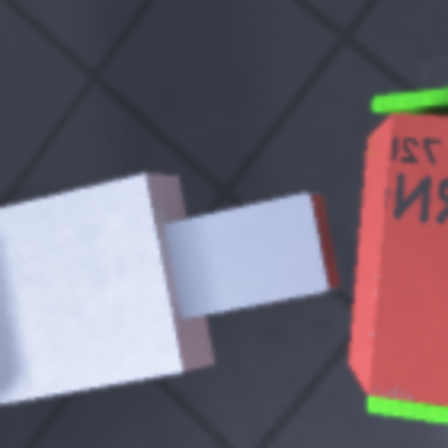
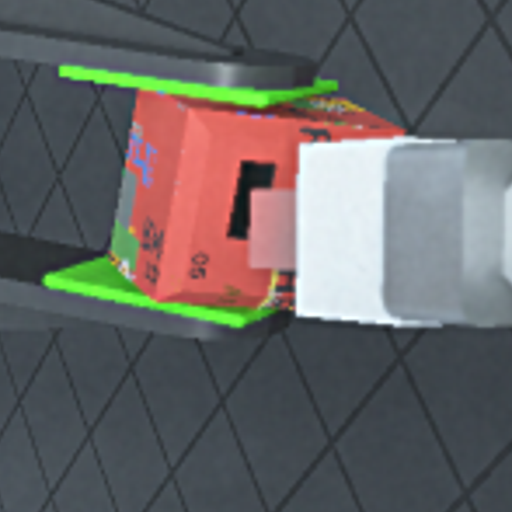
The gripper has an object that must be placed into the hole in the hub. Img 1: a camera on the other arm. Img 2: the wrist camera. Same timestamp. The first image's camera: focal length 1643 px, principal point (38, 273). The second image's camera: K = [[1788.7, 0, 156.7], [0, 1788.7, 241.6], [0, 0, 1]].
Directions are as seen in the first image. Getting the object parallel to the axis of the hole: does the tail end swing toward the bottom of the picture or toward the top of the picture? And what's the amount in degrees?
16 degrees up

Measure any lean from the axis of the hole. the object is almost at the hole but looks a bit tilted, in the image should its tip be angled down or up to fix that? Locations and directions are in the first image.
its tip should be angled down.

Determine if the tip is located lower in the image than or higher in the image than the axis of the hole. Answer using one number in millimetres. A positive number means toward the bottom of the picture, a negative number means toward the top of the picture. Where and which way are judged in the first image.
-1.9

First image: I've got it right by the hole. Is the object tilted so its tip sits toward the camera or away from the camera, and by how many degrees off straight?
Tip toward the camera, 6°

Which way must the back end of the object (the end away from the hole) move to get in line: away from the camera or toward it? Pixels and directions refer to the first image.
Toward it

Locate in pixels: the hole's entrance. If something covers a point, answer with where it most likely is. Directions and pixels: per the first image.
(371, 269)

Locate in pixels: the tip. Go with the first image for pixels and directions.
(325, 241)

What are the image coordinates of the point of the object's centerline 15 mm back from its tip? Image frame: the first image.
(149, 277)

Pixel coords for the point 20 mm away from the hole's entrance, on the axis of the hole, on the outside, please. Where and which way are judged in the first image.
(124, 245)

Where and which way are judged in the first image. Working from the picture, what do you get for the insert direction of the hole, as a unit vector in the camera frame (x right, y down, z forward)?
[0.92, 0.10, -0.37]

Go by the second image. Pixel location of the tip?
(264, 229)

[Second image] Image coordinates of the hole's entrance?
(251, 200)

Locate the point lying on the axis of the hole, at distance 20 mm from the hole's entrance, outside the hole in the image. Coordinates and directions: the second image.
(339, 261)

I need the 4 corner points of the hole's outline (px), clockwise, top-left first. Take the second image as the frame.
(242, 161), (275, 164), (260, 239), (227, 237)

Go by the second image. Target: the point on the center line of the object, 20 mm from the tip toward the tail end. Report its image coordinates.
(376, 231)

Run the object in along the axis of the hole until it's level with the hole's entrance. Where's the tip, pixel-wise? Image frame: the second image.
(248, 218)

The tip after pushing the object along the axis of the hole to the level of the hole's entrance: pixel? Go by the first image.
(374, 245)

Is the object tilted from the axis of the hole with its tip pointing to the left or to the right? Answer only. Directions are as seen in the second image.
Left

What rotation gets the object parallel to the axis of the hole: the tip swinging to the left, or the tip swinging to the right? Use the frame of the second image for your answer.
Right
